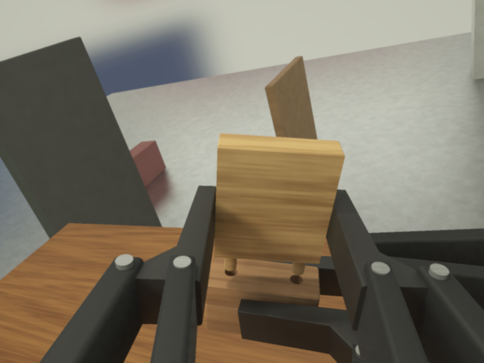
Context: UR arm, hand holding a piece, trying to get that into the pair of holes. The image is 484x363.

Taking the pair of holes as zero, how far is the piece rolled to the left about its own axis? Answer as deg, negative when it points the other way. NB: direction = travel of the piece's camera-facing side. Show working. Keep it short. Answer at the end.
Across its tip, its midline runs from (224, 267) to (303, 272)
Matched to the pair of holes, that would run from (224, 264) to (303, 275)
So it's rolled about 6° to the right
So: -6
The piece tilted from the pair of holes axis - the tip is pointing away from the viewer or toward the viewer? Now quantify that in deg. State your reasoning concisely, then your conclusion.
If it were straight, the piece would be seen about 47° from end-on
It's seen about 44° from end-on
Its back end leans 47 - 44 = 3° toward the viewer, so its tip points away from the viewer
So: Away, 3 degrees
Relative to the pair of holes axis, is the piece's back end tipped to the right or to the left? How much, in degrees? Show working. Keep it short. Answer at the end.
Tip at (263, 269)
50 mm back along its center line: (277, 164)
If it were straight, that would be at (273, 160)
The difference has a component of 4.7 px to the right
At about 2.96 px/mm, that's 4.7 / 2.96 = 1.6 mm
Its back end leans asin(1.6 / 50) = 2° that way, so its tip points to the left
So: Right, 2 degrees
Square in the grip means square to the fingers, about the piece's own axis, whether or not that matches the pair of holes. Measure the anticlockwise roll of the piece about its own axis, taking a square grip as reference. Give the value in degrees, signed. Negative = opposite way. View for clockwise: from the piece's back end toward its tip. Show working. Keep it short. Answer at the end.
Across its tip, its midline runs from (224, 267) to (303, 272)
Square in the fingers, that would run from (224, 267) to (303, 272)
So it's rolled about 0°
So: 0
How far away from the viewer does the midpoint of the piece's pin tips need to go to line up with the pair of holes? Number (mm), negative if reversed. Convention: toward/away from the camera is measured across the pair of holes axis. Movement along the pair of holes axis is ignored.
2.3
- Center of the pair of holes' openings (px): (263, 275)
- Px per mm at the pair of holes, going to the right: 2.4
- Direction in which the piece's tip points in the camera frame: [-0.06, 0.83, 0.55]
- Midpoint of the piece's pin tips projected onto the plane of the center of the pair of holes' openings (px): (263, 279)
